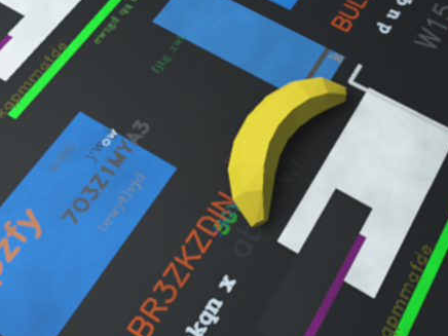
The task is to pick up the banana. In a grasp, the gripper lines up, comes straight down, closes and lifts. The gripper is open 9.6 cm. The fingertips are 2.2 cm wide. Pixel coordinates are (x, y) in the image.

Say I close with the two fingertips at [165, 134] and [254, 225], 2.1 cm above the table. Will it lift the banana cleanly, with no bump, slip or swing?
No.
